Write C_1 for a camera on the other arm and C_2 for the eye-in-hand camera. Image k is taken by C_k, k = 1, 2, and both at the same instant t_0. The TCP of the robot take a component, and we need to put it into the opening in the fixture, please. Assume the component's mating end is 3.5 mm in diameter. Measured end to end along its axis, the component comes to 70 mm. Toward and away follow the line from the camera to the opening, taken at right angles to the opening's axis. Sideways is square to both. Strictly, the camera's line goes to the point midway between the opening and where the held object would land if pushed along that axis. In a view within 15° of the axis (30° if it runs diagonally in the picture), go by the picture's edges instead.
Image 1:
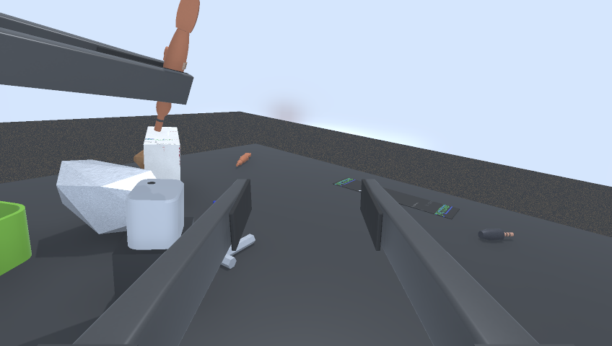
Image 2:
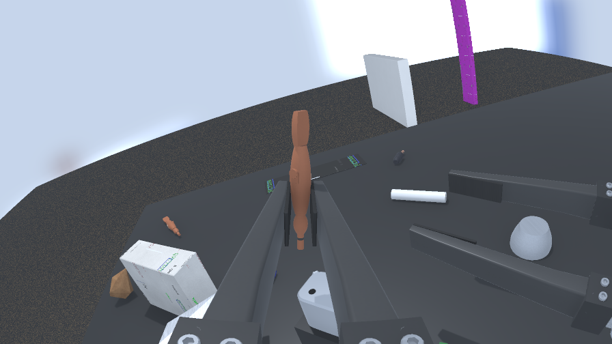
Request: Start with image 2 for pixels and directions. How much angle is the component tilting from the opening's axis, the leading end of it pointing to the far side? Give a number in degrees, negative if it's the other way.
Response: -6
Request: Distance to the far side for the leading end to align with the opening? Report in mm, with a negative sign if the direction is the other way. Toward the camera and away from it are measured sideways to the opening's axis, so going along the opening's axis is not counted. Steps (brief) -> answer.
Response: Image 2: leading end at (300, 248), opening at (312, 291)
Image 1: leading end at (157, 130), opening at (151, 182)
Let g be the gap along the axis, d the offset away from image 2's camera, and s the offset to the right in image 2
s ≈ 1.5 mm
In image 2 it looks 23.1 mm out along the axis: 0.7 g + 0.72 d = 23.1
In image 1 it looks 3.8 mm across the axis (right is positive): 0.83 d + 0.55 s = 3.8
Solving: g = 29.3 mm, d = 3.6 mm
Answer: -3.6
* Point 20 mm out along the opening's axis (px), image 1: (150, 147)
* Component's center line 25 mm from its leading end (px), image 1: (168, 86)
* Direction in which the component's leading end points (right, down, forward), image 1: [-0.37, 0.87, 0.32]
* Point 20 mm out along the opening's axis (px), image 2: (303, 266)
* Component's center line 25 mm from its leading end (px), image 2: (300, 203)
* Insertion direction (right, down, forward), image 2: [0.25, 0.87, 0.43]
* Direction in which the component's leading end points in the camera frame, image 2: [0.00, 0.96, 0.29]
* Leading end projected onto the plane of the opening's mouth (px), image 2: (313, 286)
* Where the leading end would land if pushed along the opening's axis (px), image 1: (158, 182)
